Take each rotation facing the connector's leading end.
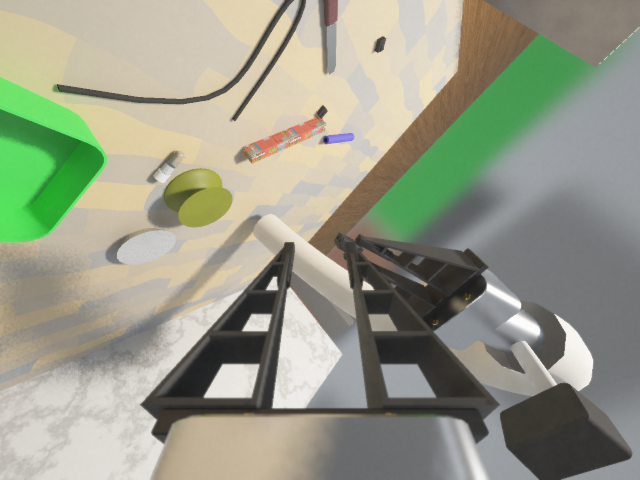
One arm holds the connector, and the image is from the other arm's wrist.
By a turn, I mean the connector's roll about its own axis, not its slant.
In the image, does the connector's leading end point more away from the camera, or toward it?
Toward
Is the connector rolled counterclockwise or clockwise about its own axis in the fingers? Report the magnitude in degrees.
11° counterclockwise
